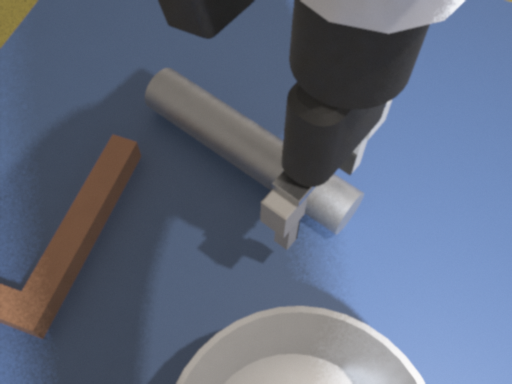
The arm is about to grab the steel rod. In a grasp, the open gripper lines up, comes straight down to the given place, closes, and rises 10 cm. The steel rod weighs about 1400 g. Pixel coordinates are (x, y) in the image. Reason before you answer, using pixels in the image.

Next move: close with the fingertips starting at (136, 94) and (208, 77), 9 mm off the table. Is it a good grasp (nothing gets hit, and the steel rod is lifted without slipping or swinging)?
Way in: clear.
The fingers overlap it by 26 mm from their tips.
They meet a corner or a slope.
That's too steep for friction to hold.
Answer: No.
